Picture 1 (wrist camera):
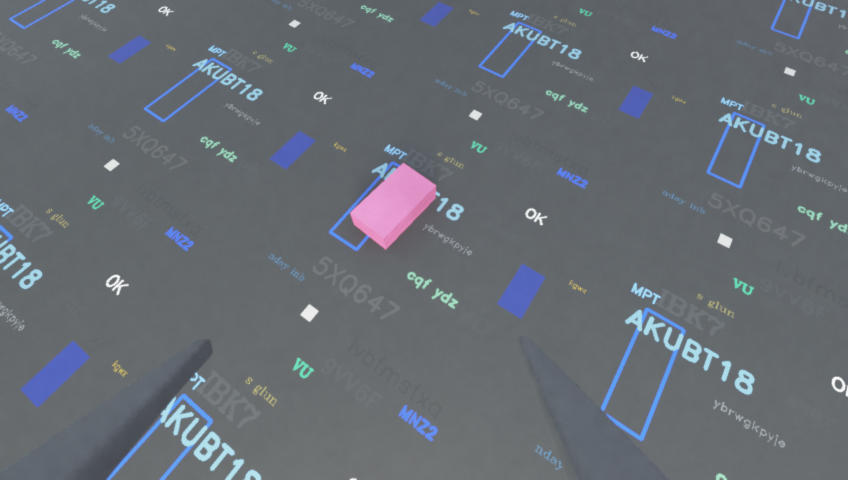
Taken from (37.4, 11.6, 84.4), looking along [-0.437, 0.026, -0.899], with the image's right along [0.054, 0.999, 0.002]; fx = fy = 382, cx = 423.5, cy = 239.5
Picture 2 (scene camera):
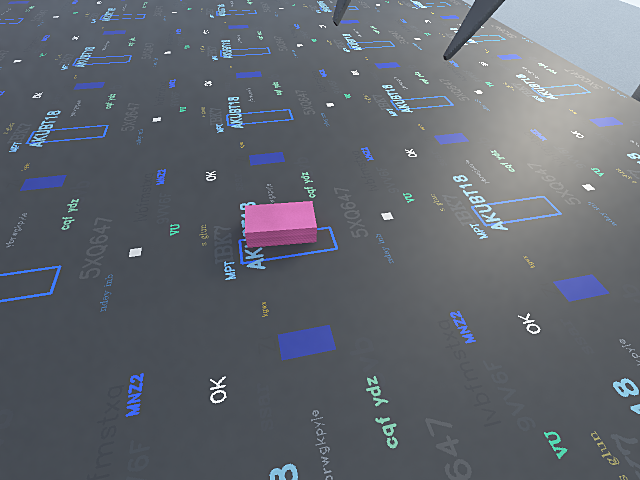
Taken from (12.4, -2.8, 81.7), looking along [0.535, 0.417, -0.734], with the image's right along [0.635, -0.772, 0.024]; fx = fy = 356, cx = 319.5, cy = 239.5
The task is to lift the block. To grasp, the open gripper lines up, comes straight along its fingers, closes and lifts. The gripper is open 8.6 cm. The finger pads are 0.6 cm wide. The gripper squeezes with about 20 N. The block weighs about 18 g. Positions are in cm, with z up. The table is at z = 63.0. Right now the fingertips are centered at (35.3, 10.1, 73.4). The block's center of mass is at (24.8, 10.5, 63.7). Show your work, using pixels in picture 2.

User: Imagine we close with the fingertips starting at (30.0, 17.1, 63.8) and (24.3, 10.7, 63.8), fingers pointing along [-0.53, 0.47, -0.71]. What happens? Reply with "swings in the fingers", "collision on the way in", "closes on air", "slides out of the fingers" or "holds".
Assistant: Open fingertips: (266, 155) and (273, 225)
Their height above the table: 0.8 cm
Way in: a finger hits the block at (286, 218).
Answer: collision on the way in
